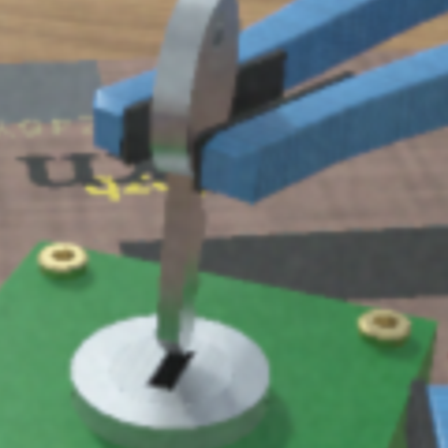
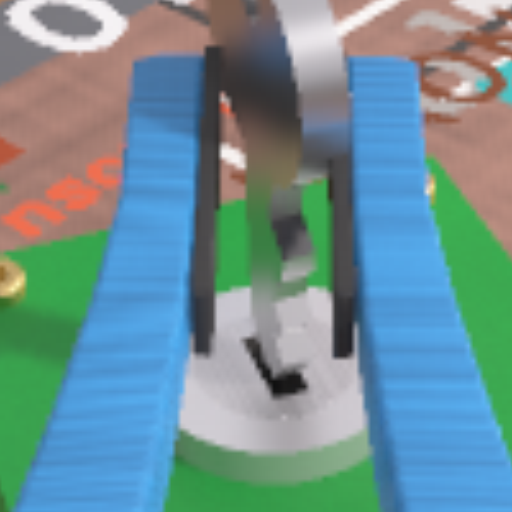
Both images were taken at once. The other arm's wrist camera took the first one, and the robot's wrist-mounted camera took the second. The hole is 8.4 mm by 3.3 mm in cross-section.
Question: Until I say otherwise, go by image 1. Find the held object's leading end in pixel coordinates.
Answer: (175, 346)
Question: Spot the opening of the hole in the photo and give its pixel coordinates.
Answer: (170, 369)
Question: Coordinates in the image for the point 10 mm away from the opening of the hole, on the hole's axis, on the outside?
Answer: (173, 293)
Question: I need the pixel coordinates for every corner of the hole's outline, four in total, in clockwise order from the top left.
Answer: (169, 346), (196, 352), (172, 392), (144, 386)
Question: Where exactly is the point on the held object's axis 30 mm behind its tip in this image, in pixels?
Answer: (195, 99)
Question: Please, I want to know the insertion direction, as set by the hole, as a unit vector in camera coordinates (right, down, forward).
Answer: [-0.03, 0.83, 0.55]
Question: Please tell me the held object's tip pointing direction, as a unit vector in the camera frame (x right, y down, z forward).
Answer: [-0.07, 0.86, 0.51]
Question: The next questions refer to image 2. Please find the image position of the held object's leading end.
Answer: (285, 364)
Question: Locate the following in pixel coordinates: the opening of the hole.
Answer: (275, 364)
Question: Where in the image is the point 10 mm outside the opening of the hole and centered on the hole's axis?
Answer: (272, 273)
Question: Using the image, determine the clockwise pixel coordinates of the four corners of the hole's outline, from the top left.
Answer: (241, 339), (276, 330), (310, 390), (274, 399)
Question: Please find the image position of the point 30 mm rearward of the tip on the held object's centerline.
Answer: (275, 76)
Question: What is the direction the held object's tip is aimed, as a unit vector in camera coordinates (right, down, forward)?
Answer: [0.03, 0.83, 0.55]
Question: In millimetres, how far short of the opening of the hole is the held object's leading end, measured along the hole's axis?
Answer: 1.7 mm
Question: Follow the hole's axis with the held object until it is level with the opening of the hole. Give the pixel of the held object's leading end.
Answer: (285, 378)
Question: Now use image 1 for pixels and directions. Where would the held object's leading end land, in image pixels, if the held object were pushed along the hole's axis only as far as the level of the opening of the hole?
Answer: (175, 359)
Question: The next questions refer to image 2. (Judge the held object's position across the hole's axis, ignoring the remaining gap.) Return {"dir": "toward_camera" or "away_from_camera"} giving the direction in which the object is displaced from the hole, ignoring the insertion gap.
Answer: {"dir": "toward_camera"}
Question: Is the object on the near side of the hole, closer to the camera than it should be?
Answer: Yes
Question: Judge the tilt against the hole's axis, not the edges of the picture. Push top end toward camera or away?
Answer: away
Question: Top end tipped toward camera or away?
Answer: toward
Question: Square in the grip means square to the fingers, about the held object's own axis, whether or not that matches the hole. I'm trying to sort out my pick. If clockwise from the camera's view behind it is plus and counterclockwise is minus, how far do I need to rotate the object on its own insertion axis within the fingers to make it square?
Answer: 22.4°
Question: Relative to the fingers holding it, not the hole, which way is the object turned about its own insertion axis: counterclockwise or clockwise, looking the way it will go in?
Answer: Counterclockwise
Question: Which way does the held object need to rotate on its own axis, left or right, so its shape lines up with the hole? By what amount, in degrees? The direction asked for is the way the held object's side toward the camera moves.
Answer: Left, 2.3°
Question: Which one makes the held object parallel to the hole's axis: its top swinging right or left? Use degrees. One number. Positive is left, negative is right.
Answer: -0.2
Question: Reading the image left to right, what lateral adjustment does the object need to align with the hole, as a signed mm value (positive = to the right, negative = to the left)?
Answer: -0.8 mm
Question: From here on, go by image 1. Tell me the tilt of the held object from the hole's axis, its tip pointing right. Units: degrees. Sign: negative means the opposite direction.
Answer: -2.3
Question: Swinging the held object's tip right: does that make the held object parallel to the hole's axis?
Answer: Yes
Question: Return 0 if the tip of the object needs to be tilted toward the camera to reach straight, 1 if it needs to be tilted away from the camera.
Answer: 1
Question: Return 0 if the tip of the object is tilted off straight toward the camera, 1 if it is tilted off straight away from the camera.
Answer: 0
